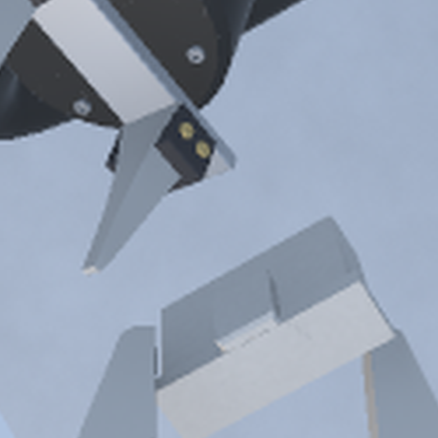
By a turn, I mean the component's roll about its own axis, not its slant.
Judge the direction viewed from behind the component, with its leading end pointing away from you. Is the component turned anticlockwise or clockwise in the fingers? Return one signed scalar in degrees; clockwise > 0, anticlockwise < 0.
-32

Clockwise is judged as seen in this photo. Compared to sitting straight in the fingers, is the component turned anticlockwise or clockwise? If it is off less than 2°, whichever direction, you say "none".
Anticlockwise

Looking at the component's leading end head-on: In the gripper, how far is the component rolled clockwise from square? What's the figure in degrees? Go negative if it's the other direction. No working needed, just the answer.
32

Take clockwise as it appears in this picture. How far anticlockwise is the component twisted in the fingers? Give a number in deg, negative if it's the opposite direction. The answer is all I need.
32
